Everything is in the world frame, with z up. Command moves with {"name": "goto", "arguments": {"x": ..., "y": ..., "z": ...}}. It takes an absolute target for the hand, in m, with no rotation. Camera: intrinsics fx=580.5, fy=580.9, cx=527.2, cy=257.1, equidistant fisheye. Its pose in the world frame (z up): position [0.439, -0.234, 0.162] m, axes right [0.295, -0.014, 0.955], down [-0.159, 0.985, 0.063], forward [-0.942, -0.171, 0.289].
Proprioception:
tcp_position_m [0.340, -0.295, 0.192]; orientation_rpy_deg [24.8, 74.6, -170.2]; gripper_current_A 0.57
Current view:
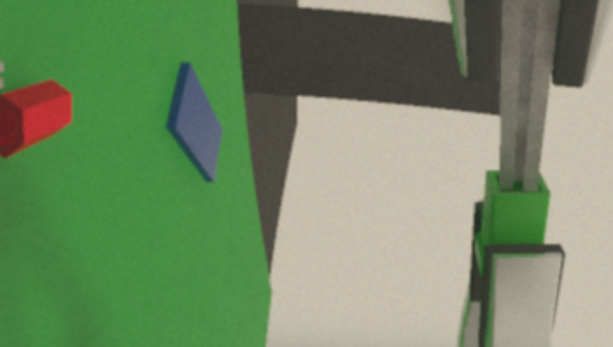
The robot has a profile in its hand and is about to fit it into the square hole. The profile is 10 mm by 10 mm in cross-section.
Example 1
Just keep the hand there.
{"name": "goto", "arguments": {"x": 0.340, "y": -0.295, "z": 0.192}}
